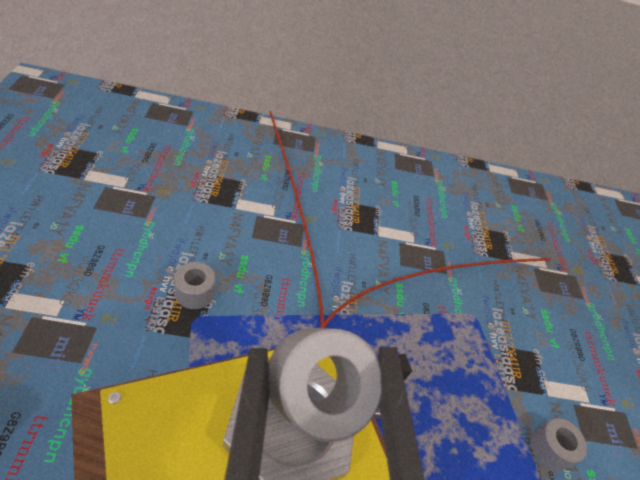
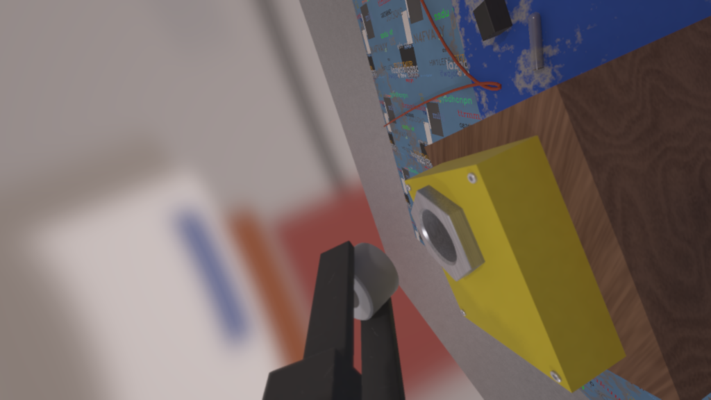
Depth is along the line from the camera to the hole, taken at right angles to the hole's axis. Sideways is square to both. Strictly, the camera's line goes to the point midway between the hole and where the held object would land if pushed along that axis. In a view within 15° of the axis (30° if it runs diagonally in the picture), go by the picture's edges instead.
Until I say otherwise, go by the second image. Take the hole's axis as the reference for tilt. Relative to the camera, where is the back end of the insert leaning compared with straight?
Toward the camera
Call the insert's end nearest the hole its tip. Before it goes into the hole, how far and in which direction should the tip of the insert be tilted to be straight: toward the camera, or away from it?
29° toward the camera
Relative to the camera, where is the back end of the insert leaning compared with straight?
Toward the camera
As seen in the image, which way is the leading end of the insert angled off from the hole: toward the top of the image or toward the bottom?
top
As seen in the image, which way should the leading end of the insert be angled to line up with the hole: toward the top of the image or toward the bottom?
bottom
